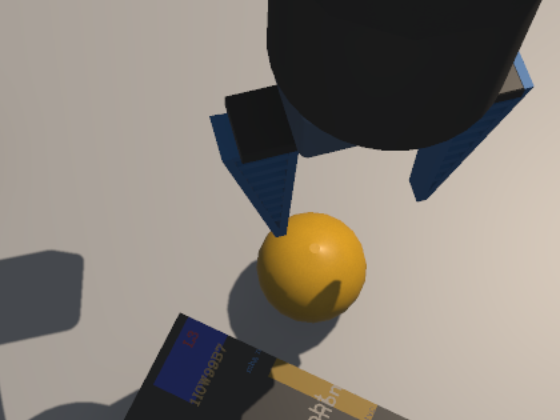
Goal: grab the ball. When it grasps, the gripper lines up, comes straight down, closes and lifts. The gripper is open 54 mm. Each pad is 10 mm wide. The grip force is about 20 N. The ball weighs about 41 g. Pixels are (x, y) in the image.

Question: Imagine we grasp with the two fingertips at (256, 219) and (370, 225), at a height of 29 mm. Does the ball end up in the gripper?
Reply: No.
